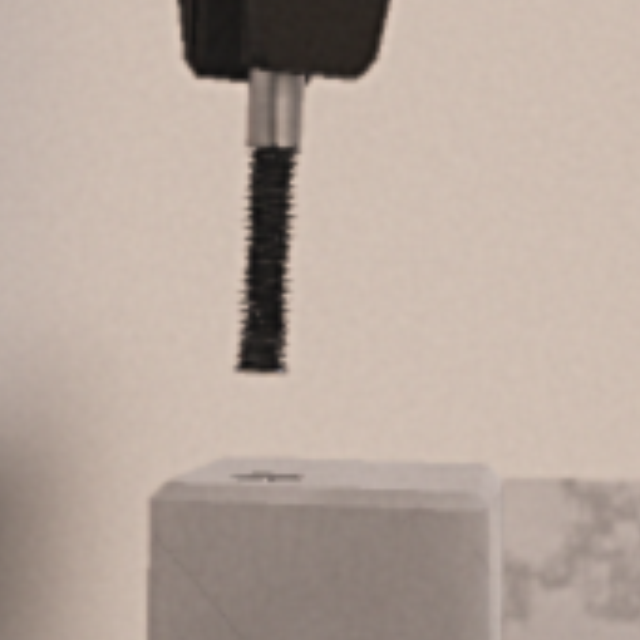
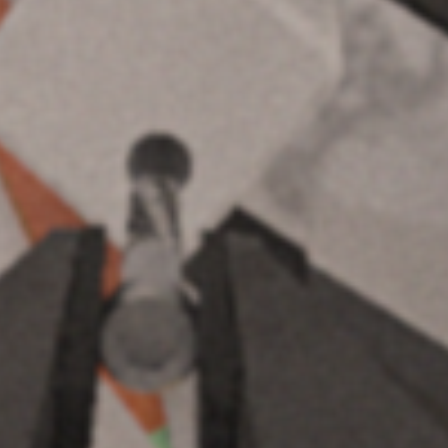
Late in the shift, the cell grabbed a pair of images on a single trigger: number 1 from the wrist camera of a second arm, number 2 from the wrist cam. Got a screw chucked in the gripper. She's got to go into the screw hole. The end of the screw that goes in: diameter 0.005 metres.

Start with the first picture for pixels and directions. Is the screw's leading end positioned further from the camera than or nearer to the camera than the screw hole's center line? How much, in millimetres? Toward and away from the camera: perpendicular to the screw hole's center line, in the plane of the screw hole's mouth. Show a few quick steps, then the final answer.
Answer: The first picture: tip at (261,372), screw hole at (267,477)
The second picture: tip at (154,201), screw hole at (159,165)
Let g be the gap along the axis, d the offset away from the first picture's camera, and s the offset to the right in the first picture
s ≈ -0.7 mm
In the first picture it looks 8.9 mm out along the axis: 0.99 g + 0.1 d = 8.9
In the second picture it looks 0.4 mm across the axis (right is positive): -0.96 d + 0.27 s = 0.4
Solving: g = 9.1 mm, d = -0.6 mm
Answer: 0.6 mm nearer
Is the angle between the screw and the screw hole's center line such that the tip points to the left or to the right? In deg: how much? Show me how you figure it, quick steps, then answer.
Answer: Tip at (261,372)
20 mm back along its center line: (273,141)
If it were straight, that would be at (265,142)
The difference has a component of 8.4 px to the right
At about 11.57 px/mm, that's 8.4 / 11.57 = 0.7 mm
Its back end leans asin(0.7 / 20) = 2° that way, so its tip points to the left
Answer: 2° left
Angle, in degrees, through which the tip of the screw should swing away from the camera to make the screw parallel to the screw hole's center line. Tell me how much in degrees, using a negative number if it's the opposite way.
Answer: -3
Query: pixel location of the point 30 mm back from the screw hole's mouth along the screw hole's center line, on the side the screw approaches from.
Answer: (273,132)
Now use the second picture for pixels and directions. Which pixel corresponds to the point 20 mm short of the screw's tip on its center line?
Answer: (151,271)
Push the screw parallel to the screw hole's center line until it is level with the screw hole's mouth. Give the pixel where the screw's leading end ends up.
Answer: (161,174)
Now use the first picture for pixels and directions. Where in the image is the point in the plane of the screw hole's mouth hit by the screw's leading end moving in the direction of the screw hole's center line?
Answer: (259,477)
